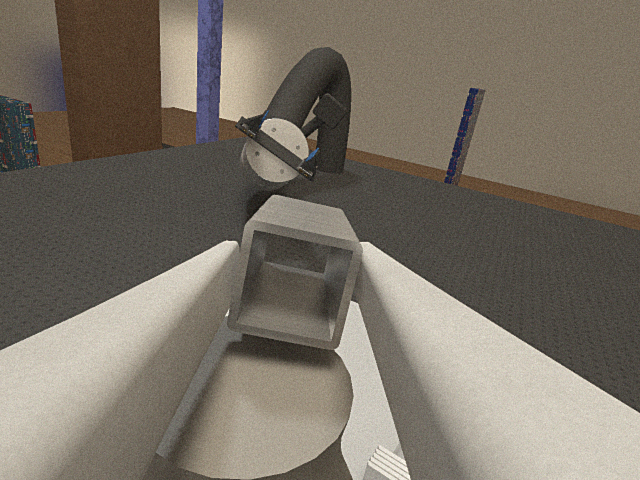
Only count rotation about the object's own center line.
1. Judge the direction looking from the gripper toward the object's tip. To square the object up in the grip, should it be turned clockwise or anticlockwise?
Anticlockwise
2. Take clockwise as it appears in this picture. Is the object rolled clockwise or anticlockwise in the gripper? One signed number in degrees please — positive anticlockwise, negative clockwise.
-11.8
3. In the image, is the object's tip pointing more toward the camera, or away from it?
Away
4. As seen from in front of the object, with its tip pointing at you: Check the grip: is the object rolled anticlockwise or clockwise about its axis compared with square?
Anticlockwise
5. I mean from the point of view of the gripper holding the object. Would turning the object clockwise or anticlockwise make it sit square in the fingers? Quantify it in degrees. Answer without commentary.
11.8° anticlockwise
